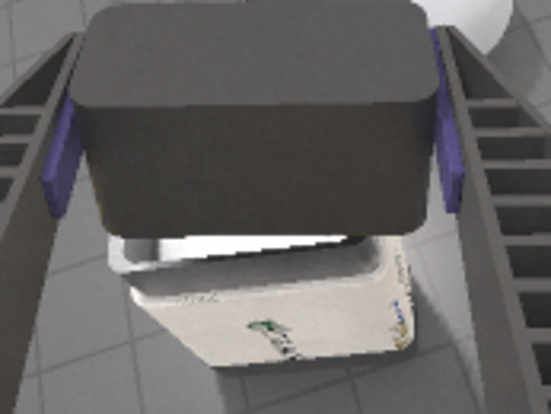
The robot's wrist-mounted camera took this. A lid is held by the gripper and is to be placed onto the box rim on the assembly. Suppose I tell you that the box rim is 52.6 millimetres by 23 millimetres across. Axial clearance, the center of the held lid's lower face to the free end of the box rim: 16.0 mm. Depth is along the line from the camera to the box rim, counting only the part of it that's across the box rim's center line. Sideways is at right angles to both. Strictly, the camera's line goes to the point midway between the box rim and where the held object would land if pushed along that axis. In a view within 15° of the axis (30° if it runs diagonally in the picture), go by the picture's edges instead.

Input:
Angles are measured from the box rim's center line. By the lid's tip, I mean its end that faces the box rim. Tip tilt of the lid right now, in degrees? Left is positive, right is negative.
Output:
+18°
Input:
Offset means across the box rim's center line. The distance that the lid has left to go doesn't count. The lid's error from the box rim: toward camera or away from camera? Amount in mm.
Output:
Toward camera, 7.9 mm.
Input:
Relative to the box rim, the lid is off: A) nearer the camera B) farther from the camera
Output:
A
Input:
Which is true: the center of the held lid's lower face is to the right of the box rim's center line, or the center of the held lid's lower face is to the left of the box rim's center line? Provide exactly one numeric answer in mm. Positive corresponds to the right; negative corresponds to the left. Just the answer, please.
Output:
7.0
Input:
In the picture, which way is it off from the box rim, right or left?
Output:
right
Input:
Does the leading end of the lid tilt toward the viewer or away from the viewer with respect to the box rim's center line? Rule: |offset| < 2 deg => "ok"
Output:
Toward
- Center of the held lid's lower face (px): [264, 179]
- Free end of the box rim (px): [235, 203]
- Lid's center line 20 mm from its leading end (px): [258, 96]
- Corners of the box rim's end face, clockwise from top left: [115, 168], [360, 134], [371, 243], [106, 274]
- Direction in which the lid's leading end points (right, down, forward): [0.04, 0.79, 0.61]
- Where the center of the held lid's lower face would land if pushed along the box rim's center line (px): [284, 214]
